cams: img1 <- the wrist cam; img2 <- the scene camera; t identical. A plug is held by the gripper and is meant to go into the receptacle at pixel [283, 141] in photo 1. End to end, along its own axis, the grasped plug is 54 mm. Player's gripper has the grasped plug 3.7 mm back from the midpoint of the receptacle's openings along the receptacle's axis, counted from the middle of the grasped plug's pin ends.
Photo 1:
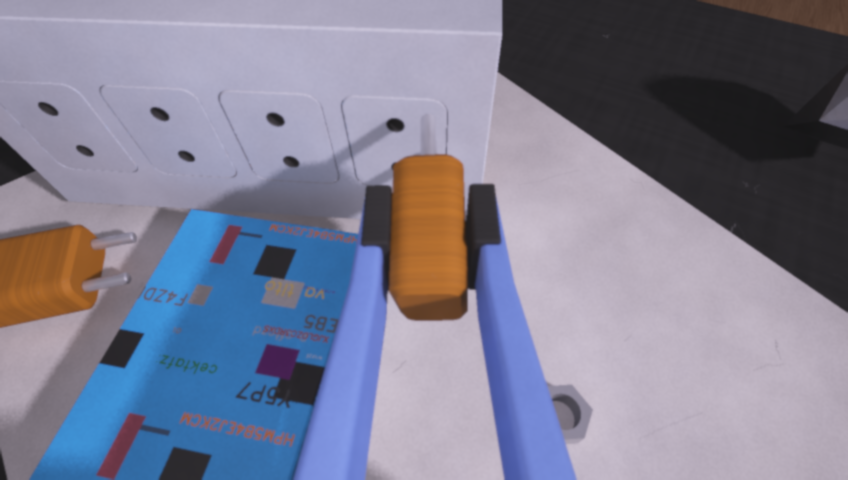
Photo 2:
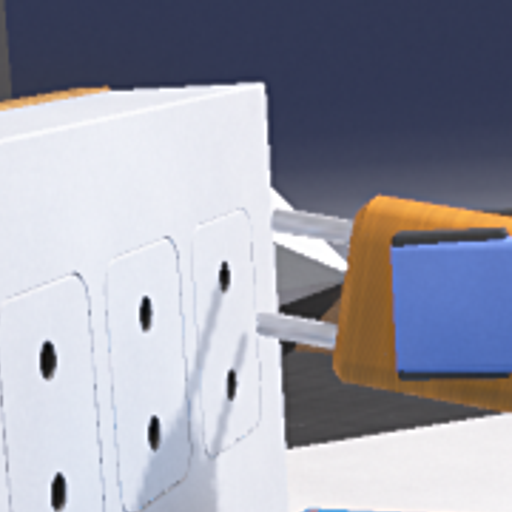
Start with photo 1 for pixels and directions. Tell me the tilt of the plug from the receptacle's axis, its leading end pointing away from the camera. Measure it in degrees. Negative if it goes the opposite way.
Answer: -10
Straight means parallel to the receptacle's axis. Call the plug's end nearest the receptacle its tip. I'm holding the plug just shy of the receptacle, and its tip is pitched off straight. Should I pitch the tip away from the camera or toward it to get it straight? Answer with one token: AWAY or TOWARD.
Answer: AWAY
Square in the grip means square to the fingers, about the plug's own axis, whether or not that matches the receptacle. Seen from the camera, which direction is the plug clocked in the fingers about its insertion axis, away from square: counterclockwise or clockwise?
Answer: counterclockwise
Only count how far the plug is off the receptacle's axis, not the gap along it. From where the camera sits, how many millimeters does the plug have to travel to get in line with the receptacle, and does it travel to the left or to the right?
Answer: 44.3 mm, to the left
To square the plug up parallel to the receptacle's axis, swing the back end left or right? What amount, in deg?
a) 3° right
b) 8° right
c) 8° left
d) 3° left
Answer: c
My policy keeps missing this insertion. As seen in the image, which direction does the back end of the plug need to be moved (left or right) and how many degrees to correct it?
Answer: Left, 8 degrees
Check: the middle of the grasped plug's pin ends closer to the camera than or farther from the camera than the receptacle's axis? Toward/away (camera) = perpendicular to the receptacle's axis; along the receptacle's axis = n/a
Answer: closer
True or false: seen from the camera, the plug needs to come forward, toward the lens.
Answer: False
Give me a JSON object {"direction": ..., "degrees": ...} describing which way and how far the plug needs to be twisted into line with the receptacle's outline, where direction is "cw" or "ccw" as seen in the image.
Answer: {"direction": "cw", "degrees": 3}
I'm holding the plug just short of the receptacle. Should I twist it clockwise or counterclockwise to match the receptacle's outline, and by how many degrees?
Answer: Clockwise, 3 degrees.
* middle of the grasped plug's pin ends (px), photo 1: [430, 137]
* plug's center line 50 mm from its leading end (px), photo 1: [431, 295]
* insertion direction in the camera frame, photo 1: [0.09, -0.82, 0.56]
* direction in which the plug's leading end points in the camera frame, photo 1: [0.00, -0.92, 0.38]
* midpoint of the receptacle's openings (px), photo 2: [150, 374]
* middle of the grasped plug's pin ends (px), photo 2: [265, 271]
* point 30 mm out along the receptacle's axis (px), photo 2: [334, 374]
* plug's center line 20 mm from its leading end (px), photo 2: [375, 291]
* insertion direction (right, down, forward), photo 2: [-0.93, -0.01, 0.37]
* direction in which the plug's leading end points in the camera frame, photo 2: [-0.95, -0.19, 0.24]
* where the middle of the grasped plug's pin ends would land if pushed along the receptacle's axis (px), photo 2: [245, 271]
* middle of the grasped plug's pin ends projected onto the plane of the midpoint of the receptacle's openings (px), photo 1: [431, 128]
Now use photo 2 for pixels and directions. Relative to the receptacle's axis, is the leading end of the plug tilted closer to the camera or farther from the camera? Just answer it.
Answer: closer
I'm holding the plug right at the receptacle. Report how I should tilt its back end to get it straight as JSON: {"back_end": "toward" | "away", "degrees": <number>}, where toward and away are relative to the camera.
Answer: {"back_end": "toward", "degrees": 7}
